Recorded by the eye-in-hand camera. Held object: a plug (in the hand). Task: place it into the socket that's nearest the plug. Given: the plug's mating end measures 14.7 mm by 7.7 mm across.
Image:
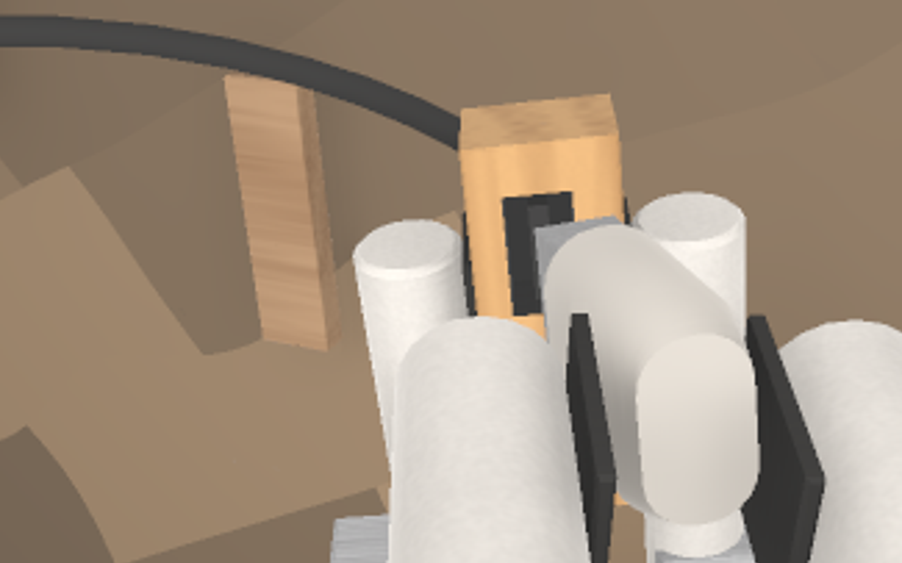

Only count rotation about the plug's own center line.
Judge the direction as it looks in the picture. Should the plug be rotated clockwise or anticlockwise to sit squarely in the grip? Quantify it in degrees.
Clockwise, 8.2 degrees
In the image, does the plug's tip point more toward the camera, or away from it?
Away
